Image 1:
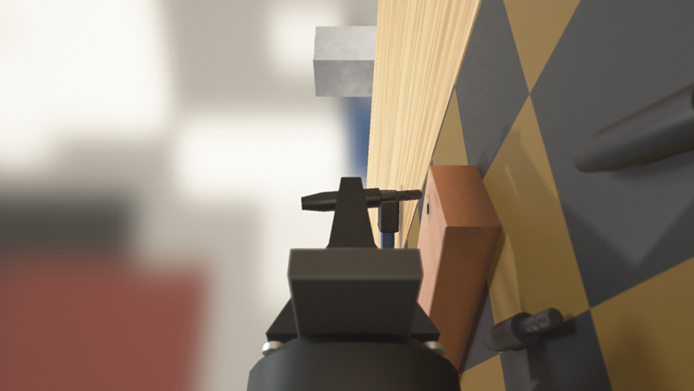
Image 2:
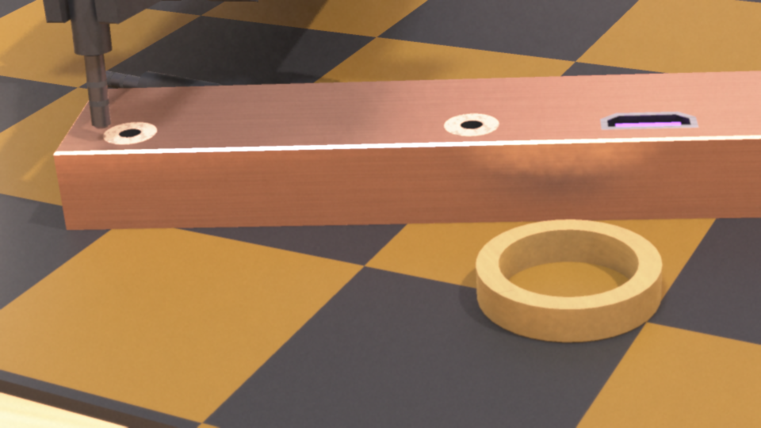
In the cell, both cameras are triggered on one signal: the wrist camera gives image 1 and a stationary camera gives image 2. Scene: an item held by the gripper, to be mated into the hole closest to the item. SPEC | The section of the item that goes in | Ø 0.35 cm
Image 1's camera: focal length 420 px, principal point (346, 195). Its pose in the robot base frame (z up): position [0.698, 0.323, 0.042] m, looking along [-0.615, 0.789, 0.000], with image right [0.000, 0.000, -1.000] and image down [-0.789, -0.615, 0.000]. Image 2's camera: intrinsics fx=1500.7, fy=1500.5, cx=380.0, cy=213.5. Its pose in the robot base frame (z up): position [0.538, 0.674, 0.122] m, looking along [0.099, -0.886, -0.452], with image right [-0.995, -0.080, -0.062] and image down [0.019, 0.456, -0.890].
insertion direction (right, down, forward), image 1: [1.00, 0.00, 0.00]
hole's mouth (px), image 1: (428, 208)
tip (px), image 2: (101, 126)
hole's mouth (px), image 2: (130, 133)
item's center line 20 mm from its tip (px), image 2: (89, 17)
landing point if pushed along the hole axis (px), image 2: (103, 139)
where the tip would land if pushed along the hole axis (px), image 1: (428, 194)
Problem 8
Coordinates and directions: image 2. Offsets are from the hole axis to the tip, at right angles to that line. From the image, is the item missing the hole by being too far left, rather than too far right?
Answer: Yes
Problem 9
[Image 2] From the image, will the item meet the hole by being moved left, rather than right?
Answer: No
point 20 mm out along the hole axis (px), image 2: (114, 28)
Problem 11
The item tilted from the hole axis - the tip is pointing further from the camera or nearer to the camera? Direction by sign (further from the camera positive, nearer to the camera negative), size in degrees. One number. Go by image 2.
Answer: -6
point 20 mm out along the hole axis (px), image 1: (367, 208)
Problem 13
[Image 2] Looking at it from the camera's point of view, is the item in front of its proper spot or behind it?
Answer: front
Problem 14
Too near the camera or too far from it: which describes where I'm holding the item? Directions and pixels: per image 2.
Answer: Too near the camera.
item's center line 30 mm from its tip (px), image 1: (330, 201)
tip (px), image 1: (421, 194)
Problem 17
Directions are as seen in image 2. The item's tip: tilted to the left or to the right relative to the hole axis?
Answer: left
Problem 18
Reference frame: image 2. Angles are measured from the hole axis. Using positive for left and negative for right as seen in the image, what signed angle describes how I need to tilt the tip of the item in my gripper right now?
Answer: -3°
